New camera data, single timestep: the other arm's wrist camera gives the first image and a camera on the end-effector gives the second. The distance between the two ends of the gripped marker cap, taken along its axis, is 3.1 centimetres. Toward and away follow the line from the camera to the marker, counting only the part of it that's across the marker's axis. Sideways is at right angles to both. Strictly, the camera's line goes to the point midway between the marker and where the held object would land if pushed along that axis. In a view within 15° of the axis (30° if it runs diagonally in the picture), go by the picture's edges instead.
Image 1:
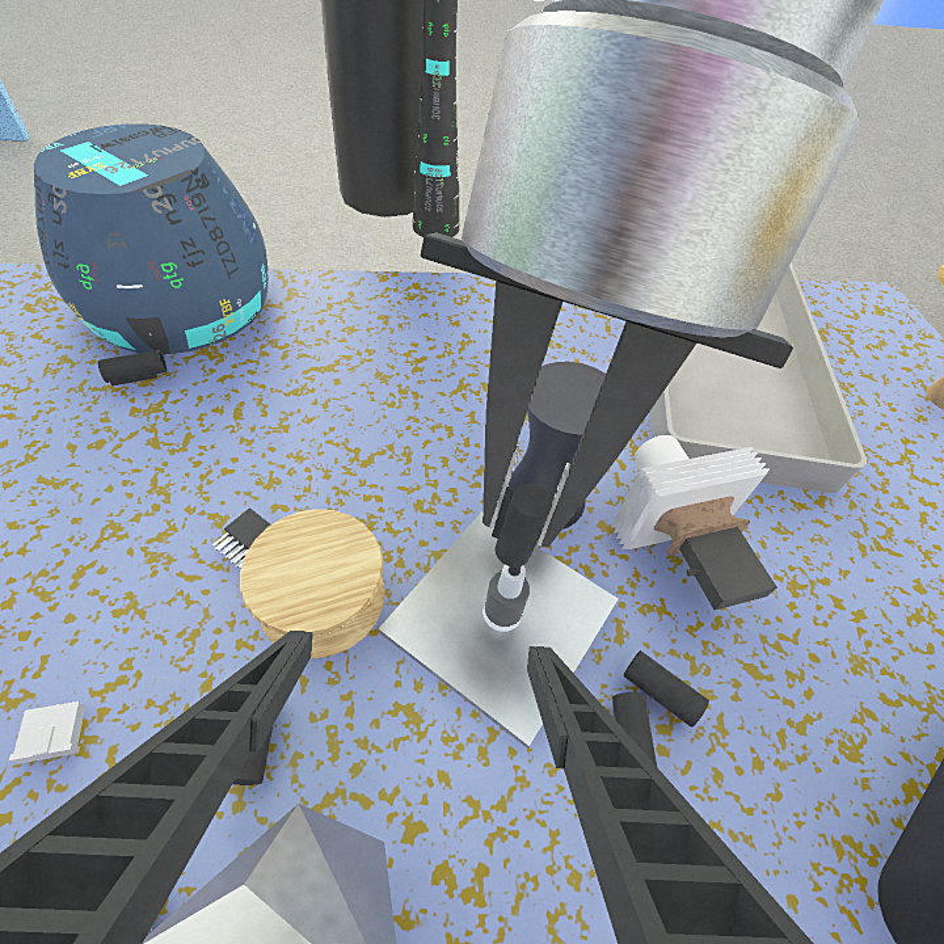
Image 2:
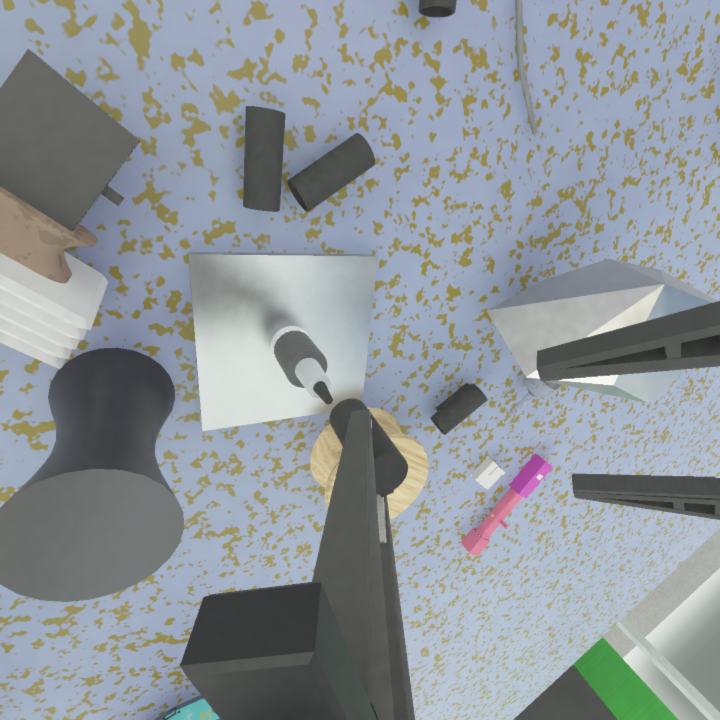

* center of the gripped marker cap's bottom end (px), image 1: (512, 551)
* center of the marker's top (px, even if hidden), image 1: (517, 558)
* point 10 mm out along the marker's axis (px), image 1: (521, 544)
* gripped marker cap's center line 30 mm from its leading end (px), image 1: (531, 501)
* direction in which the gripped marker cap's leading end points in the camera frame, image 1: [-0.14, 0.63, 0.77]
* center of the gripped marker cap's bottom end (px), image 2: (348, 415)
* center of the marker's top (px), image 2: (328, 400)
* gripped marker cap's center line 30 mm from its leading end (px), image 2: (384, 472)
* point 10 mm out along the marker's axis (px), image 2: (339, 416)
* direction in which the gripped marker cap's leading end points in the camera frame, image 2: [-0.34, -0.38, 0.86]
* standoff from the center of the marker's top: 8.6 mm
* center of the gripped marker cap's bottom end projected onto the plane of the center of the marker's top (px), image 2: (338, 402)
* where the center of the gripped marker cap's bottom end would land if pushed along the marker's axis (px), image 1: (509, 563)
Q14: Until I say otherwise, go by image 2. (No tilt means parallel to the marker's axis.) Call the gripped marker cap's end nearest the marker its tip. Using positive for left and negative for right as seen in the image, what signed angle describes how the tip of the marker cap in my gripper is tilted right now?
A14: -2°
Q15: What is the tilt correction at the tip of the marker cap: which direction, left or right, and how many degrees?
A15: Left, 2°
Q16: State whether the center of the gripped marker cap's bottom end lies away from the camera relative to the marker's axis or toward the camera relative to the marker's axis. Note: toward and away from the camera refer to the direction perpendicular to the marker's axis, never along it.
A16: away
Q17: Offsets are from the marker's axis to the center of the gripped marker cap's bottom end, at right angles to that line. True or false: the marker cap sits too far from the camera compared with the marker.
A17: True
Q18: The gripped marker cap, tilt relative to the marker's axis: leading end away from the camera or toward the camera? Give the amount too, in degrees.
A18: away, 4°
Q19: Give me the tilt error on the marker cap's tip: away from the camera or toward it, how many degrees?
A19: Away from the camera, 4°
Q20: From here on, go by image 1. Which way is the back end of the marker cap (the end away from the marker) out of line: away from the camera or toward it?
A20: Away from the camera
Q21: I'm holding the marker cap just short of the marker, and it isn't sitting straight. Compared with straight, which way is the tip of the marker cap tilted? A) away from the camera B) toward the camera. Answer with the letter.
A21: B
